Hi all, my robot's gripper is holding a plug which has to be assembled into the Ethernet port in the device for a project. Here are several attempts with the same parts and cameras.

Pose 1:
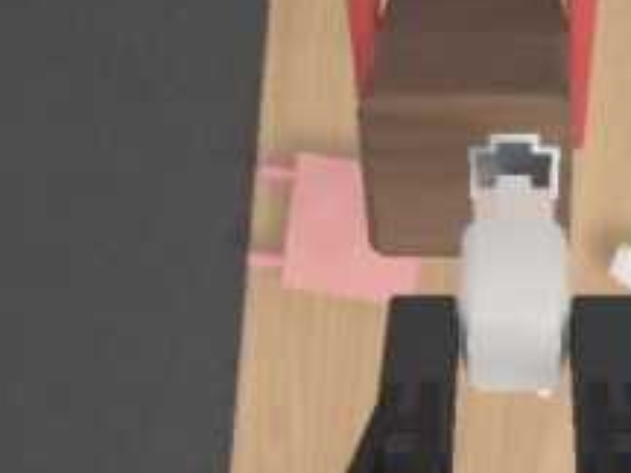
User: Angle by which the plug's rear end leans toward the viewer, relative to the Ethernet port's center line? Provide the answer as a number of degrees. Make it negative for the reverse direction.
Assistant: 0
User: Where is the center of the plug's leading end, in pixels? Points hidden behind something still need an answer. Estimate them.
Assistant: (514, 206)

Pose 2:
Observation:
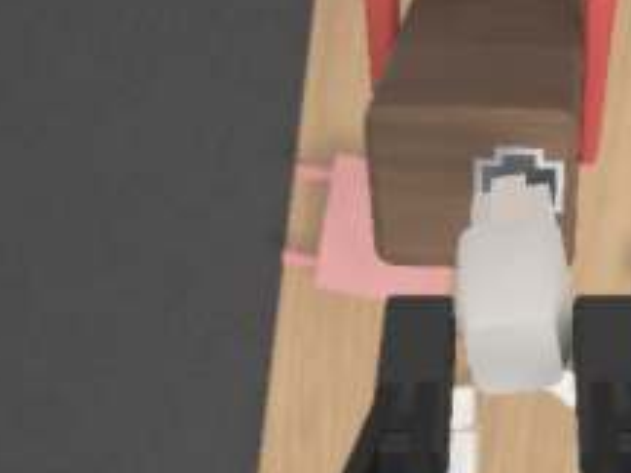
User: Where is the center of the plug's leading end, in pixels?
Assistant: (514, 206)

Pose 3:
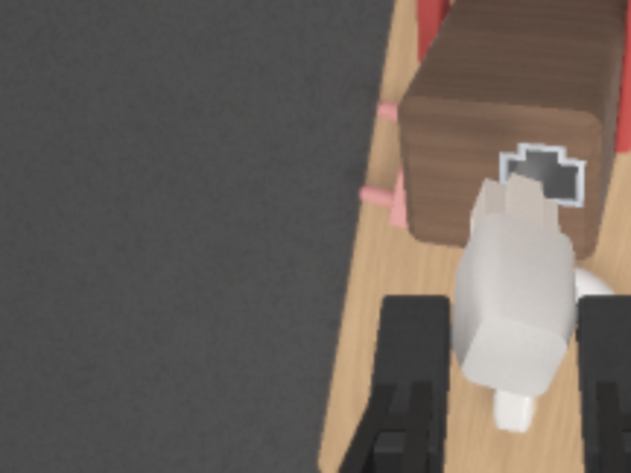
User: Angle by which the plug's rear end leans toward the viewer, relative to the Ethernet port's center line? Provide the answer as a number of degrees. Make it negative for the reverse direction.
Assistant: 7
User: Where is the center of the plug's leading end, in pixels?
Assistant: (514, 206)
